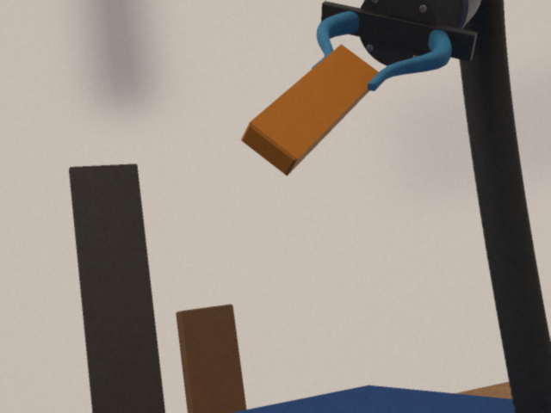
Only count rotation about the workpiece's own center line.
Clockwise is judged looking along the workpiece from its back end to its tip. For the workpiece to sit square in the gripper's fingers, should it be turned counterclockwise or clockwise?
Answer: Clockwise
